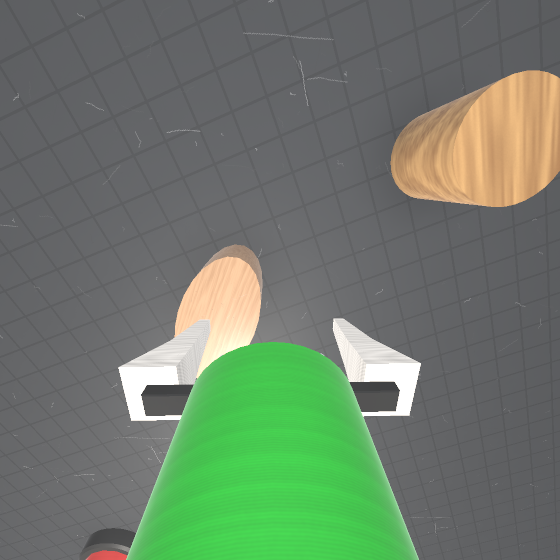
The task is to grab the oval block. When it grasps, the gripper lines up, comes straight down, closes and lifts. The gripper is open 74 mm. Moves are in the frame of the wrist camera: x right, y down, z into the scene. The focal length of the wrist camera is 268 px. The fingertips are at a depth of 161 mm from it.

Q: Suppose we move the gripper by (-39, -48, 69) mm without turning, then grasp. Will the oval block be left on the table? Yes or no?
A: Yes

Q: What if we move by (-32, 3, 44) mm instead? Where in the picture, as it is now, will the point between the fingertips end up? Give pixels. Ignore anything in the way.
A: (232, 318)

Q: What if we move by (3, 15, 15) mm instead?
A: (277, 344)
